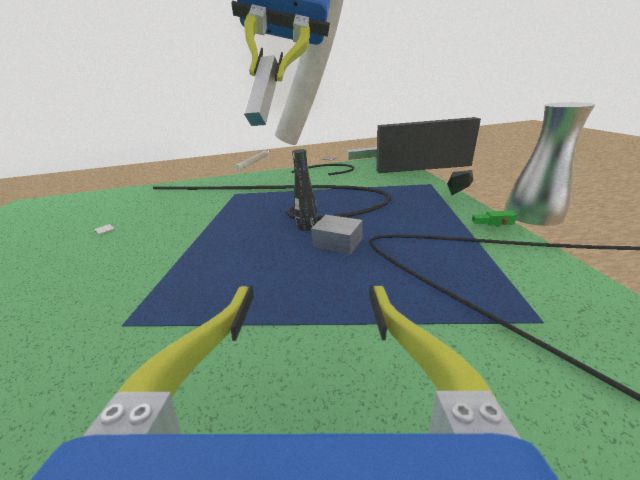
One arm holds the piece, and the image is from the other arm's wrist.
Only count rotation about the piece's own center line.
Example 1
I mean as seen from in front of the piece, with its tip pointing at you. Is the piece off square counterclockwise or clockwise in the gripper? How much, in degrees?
counterclockwise, 21 degrees
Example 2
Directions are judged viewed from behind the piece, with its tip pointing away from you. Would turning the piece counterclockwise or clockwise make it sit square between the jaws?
counterclockwise
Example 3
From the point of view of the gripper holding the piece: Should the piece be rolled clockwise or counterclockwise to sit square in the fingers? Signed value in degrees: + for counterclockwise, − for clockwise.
+21
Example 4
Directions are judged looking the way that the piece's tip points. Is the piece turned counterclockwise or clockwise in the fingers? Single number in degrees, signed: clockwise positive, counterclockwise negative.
+21
